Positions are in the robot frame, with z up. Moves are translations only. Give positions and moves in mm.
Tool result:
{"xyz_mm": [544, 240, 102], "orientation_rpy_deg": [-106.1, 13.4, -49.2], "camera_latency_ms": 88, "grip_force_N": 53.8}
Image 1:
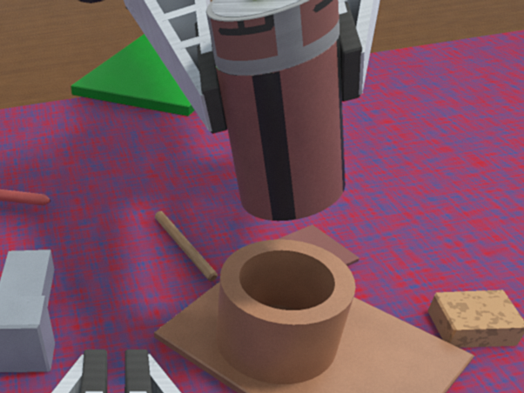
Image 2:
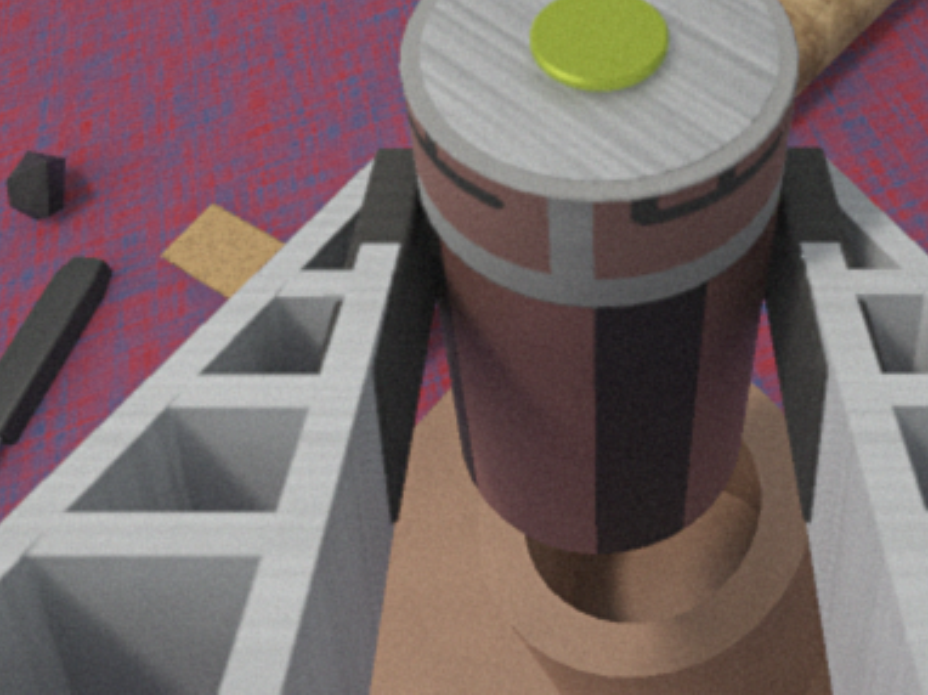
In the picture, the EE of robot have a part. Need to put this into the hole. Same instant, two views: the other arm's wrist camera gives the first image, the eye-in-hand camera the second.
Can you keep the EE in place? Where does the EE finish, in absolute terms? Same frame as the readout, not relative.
[544, 240, 102]
